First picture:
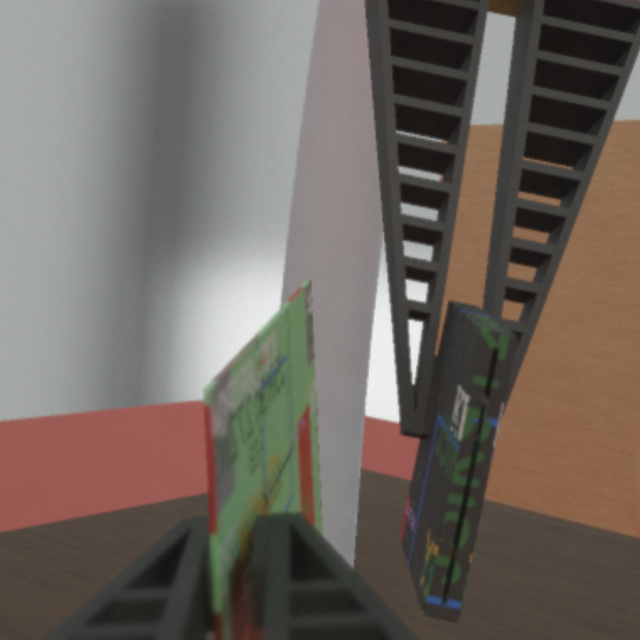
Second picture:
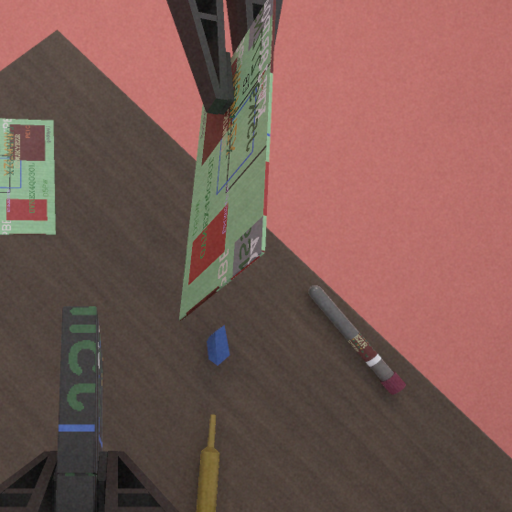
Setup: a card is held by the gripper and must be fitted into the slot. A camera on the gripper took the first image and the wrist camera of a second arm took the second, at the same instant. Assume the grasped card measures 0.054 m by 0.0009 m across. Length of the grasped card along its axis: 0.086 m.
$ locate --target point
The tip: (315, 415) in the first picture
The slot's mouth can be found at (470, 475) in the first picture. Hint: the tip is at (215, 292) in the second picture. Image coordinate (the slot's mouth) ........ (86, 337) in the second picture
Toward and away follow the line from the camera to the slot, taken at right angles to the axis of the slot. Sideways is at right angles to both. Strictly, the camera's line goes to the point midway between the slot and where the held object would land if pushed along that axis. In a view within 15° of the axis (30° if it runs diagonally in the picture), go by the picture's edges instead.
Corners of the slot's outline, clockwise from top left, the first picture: (492, 351), (498, 353), (447, 600), (441, 599)
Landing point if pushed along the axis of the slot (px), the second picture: (217, 330)
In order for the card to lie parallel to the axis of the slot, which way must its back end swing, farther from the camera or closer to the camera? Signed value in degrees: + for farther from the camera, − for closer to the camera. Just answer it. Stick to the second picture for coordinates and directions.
-5
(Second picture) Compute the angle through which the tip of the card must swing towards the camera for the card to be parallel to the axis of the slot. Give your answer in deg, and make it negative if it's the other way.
-5
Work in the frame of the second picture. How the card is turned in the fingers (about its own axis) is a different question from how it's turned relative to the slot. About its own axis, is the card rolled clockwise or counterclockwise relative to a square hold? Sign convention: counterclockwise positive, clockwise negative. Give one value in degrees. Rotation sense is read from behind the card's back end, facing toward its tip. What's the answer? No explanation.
0
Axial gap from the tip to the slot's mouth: 10 mm
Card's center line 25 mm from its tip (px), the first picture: (296, 455)
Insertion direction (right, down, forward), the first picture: [-0.01, 0.01, 1.00]
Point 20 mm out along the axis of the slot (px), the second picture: (87, 269)
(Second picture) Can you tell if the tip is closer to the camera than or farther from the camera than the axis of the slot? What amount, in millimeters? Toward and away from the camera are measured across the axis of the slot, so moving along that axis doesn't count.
6 mm closer
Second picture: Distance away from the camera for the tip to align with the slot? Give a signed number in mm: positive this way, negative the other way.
6
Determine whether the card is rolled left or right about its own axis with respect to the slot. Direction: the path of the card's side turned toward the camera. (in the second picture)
Right
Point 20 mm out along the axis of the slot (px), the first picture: (488, 507)
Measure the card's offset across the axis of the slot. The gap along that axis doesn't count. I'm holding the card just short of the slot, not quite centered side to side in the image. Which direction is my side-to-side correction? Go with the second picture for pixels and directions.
Leftward.
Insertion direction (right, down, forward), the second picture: [0.00, 0.93, -0.36]
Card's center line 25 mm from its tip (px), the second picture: (221, 212)
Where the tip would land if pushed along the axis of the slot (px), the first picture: (314, 403)
